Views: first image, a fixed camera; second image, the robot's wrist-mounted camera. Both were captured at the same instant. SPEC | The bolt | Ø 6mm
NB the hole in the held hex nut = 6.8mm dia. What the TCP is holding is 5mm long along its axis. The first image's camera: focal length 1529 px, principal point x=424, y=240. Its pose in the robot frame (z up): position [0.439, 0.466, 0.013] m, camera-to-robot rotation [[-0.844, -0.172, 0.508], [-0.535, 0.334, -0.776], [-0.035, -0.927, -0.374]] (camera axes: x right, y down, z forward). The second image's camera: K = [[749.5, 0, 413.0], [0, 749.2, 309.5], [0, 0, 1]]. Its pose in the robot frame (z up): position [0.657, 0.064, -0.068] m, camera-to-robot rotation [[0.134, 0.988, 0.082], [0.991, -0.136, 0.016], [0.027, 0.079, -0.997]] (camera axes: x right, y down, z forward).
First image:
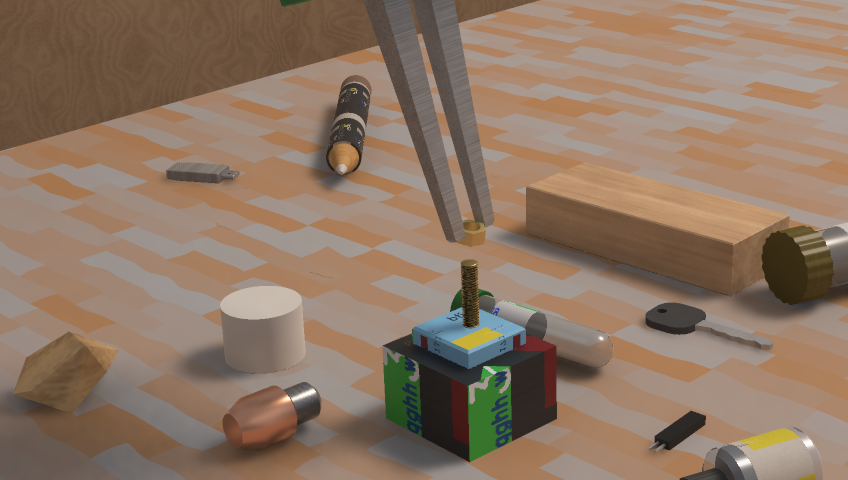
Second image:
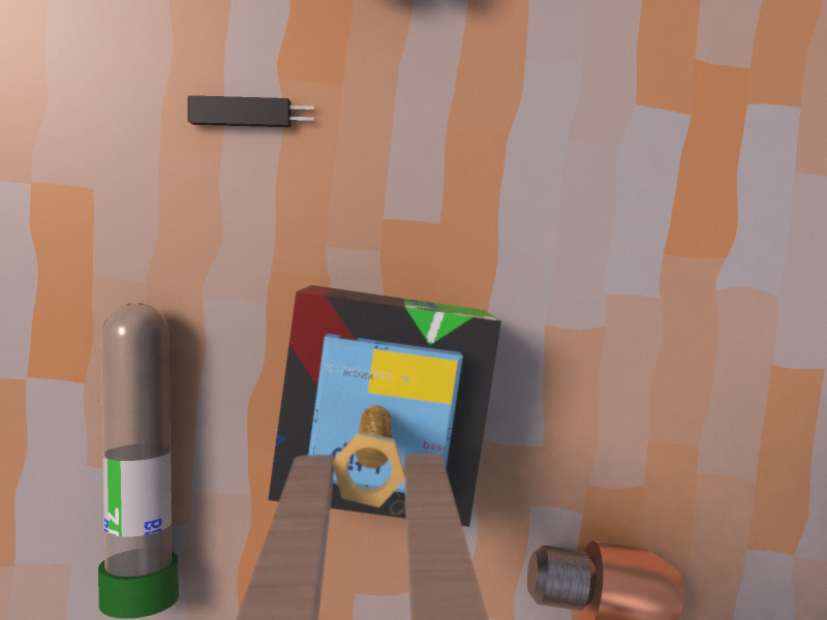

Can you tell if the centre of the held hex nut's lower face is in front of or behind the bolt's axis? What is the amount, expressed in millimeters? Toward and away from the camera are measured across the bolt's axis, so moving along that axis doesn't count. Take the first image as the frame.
0.1 mm behind
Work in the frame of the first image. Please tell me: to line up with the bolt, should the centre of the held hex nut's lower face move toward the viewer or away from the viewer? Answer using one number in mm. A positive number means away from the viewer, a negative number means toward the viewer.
-0.1
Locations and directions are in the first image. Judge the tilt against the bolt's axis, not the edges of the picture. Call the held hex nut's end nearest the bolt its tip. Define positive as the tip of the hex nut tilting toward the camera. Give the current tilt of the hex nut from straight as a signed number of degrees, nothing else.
-5
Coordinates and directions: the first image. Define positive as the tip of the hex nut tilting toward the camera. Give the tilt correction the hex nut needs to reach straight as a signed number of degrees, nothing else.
5
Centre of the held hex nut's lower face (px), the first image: x=469, y=239
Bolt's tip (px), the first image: x=469, y=262
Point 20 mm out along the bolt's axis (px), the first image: x=467, y=207
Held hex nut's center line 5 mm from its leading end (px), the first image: x=470, y=226
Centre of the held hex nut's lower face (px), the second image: x=370, y=465
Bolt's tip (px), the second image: x=372, y=451
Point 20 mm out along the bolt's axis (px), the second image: x=368, y=490
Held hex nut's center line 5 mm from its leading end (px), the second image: x=368, y=470
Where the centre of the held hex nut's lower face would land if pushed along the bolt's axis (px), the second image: x=371, y=451
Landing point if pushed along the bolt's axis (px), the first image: x=469, y=262
